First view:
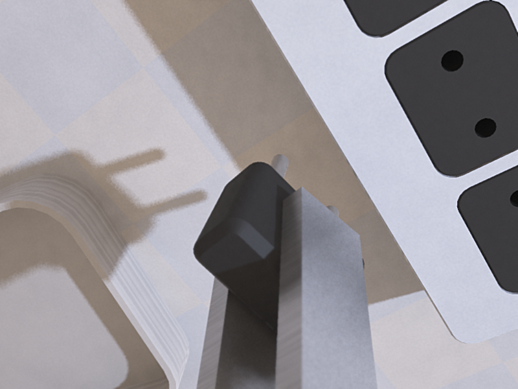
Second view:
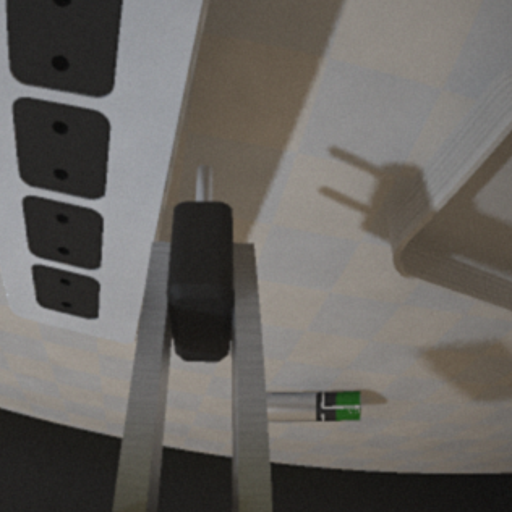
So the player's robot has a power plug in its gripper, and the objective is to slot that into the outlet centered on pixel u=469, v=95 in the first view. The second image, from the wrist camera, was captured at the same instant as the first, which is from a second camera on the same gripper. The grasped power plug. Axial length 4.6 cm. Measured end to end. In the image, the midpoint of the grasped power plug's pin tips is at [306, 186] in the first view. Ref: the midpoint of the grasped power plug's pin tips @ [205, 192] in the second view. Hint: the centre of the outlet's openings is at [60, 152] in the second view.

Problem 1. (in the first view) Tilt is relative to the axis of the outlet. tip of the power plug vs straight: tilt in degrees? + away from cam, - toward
-2°
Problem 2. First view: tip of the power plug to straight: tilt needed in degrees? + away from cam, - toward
+2°
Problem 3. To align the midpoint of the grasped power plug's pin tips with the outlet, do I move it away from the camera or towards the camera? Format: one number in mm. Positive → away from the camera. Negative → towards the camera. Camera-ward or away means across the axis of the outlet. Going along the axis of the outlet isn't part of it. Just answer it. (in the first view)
-12.3
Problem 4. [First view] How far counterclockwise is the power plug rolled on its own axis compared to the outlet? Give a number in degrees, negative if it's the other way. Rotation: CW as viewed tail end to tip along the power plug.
12
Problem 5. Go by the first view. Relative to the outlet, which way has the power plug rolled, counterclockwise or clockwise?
Counterclockwise
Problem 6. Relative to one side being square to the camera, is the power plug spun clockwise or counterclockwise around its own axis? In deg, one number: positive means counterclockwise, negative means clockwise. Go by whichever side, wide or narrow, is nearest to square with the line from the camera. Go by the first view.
-34
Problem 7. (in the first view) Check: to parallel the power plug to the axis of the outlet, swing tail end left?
No
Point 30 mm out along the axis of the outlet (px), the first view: [502, 140]
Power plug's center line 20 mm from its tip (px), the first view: [294, 228]
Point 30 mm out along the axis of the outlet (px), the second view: [24, 226]
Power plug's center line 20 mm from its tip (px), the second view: [203, 247]
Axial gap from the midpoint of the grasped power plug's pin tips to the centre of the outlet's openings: 3.8 mm
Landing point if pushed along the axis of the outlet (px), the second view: [207, 183]
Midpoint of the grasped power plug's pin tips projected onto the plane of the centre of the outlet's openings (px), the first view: [306, 180]
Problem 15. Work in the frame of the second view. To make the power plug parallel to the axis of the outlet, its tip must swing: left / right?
Right
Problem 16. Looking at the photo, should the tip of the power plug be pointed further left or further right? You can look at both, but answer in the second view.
It should be pointed further right.
